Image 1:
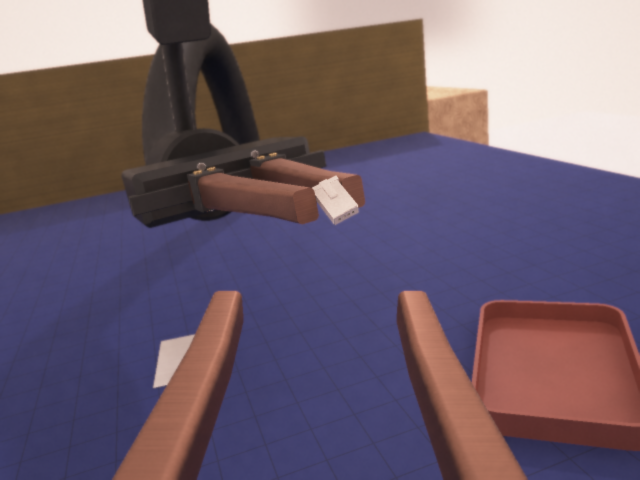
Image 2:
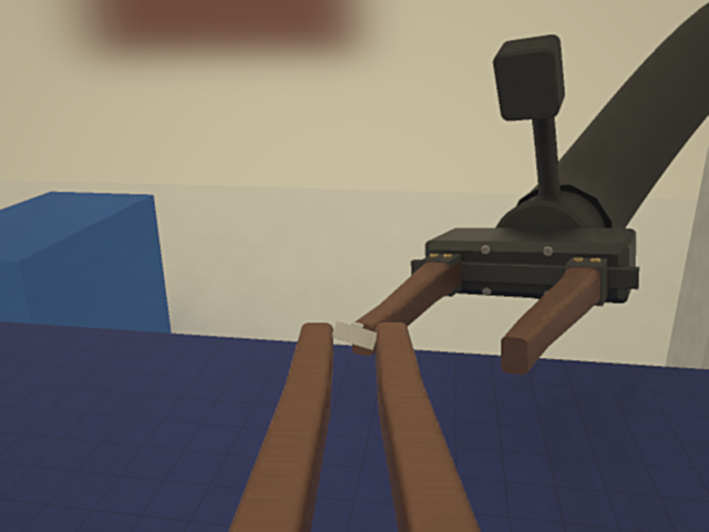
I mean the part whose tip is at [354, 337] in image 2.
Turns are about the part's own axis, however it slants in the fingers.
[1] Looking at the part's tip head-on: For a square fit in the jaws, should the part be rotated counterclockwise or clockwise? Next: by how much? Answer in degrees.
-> 17 degrees clockwise
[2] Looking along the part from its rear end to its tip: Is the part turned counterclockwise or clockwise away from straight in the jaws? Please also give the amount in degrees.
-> 17 degrees clockwise
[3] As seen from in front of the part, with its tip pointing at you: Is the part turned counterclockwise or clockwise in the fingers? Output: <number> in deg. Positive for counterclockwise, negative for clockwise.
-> 17
